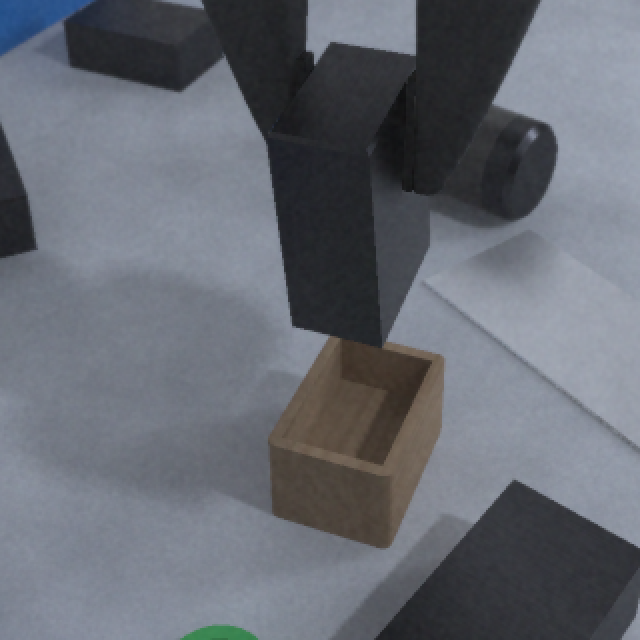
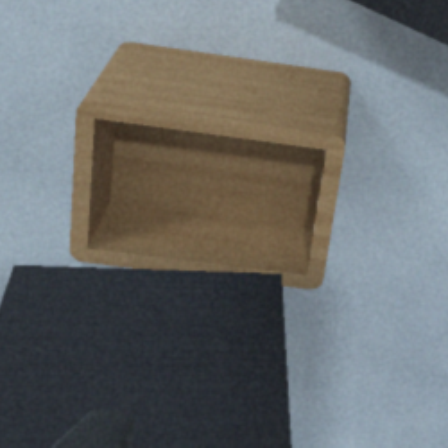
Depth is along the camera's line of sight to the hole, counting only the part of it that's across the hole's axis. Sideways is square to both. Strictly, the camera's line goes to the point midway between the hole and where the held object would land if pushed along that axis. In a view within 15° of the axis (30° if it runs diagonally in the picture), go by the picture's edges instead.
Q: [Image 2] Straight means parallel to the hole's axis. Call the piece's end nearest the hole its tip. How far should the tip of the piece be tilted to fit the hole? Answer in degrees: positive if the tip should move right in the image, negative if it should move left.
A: +8°
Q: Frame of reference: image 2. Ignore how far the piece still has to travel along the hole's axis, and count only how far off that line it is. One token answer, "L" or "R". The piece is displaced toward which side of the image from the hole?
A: L
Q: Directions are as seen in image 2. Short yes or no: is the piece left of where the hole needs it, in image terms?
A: Yes
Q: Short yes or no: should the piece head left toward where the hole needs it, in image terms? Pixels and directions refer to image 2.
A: No
